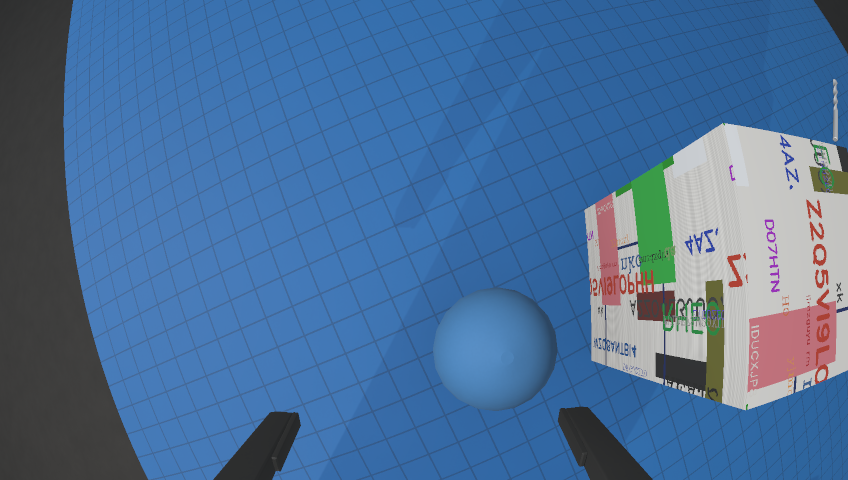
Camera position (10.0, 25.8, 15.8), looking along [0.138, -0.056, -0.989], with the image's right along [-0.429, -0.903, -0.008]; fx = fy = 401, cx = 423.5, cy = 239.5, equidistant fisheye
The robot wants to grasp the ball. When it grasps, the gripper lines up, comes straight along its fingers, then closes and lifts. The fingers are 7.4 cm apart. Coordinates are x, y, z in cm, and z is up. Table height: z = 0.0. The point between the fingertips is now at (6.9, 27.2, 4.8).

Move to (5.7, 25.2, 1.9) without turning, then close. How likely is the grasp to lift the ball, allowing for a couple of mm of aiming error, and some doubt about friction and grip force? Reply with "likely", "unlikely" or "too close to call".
unlikely

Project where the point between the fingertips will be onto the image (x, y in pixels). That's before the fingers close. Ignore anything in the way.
(494, 401)

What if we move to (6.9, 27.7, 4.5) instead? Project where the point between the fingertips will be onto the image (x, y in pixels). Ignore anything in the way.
(413, 426)
